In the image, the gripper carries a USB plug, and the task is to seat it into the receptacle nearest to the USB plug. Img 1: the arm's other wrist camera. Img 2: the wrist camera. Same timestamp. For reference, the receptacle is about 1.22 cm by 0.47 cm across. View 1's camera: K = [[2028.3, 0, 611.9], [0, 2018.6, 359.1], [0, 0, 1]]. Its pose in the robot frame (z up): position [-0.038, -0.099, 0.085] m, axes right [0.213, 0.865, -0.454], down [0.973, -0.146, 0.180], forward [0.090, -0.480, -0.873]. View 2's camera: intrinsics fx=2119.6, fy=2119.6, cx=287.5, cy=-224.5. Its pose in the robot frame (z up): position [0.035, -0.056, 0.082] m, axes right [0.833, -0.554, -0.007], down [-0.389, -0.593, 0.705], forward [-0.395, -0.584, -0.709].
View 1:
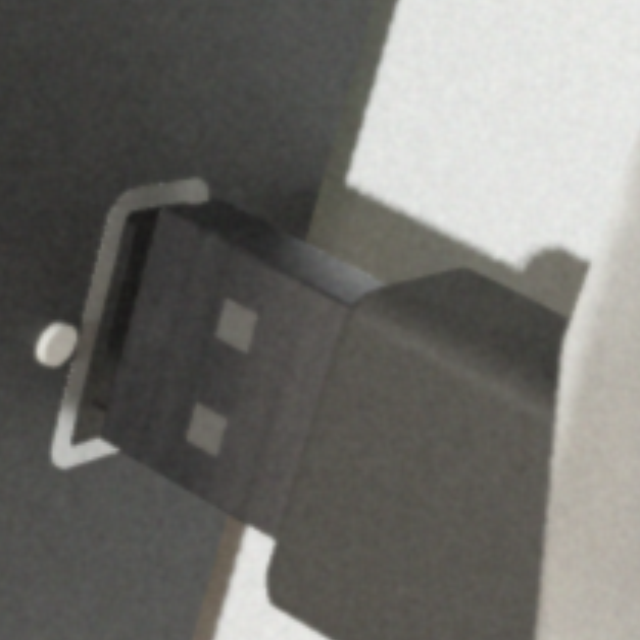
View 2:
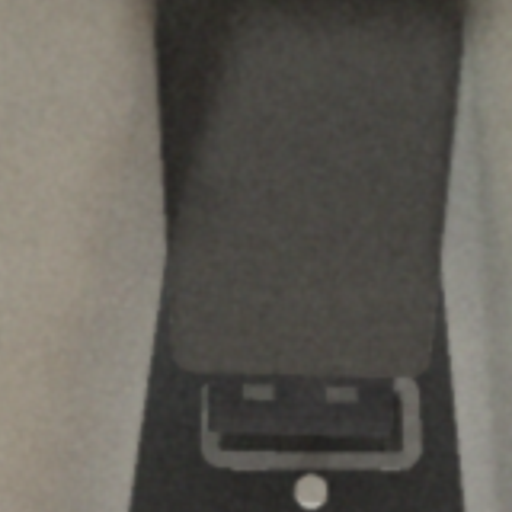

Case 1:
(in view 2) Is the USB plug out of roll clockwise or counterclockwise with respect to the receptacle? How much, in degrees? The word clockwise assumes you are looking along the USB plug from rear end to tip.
1 deg clockwise

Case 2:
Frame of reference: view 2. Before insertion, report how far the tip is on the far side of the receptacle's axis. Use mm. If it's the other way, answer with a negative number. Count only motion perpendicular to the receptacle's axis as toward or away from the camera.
+0.4

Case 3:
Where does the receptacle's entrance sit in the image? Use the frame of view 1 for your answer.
(130, 323)

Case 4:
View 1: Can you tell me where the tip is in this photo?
(157, 318)

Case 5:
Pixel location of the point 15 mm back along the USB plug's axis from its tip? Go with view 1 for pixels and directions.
(415, 459)

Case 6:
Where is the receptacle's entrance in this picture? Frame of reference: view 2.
(311, 419)

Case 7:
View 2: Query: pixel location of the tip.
(299, 405)

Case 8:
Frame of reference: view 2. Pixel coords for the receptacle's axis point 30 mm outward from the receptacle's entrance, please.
(319, 156)

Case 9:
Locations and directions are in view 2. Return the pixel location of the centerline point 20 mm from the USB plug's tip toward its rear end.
(304, 237)

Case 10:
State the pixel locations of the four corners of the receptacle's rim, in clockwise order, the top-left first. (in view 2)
(220, 386), (401, 388), (404, 453), (218, 451)

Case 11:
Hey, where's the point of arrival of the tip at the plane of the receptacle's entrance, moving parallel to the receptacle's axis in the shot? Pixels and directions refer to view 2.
(299, 414)

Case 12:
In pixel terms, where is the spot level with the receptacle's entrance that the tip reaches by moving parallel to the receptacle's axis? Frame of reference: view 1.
(139, 307)
